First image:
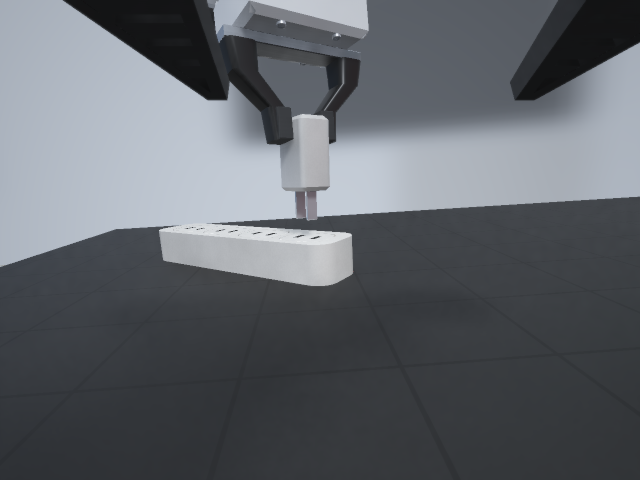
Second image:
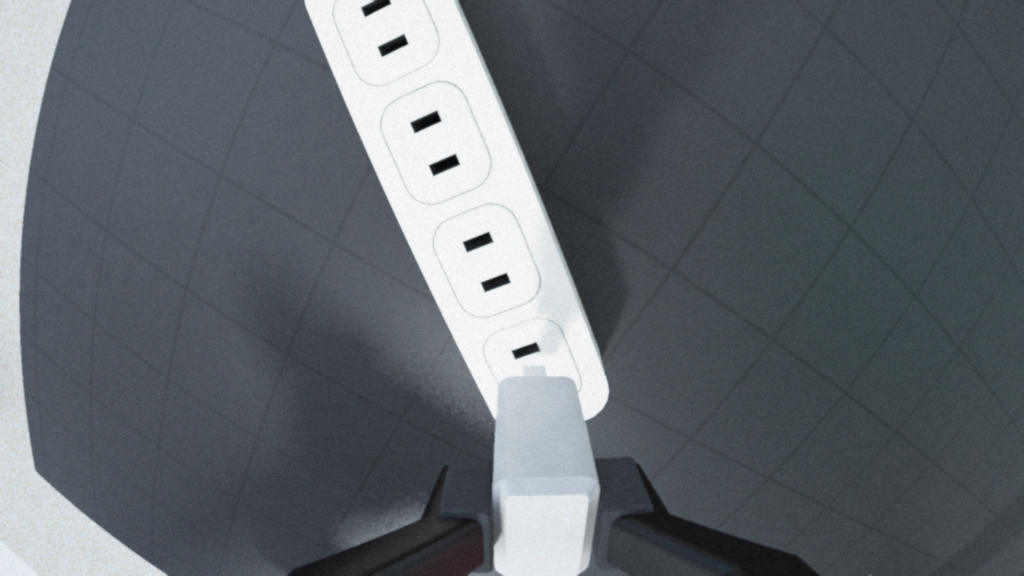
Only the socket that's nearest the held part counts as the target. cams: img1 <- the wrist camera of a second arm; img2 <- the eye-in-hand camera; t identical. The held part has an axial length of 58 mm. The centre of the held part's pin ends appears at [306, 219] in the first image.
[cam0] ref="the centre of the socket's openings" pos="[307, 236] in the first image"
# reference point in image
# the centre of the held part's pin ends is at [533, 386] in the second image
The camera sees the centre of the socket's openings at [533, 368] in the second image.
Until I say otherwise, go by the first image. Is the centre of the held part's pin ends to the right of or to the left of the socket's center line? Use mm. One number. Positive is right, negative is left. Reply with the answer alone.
0.0
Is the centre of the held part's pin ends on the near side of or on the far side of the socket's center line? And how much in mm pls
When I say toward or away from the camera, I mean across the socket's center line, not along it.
0.0 mm
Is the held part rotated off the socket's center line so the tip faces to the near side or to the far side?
near side
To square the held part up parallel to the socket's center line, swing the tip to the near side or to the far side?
far side
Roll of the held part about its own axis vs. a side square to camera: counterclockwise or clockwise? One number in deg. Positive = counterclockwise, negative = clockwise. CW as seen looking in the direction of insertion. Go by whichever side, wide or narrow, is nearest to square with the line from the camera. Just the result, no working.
31
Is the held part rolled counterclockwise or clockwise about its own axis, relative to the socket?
clockwise
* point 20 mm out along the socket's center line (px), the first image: [305, 203]
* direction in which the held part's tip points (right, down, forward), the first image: [0.03, 0.99, 0.16]
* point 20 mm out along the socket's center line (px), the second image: [533, 404]
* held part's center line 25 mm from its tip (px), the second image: [537, 439]
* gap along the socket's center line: 10.8 mm
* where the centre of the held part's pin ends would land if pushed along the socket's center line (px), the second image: [533, 368]
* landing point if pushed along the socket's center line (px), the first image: [307, 236]
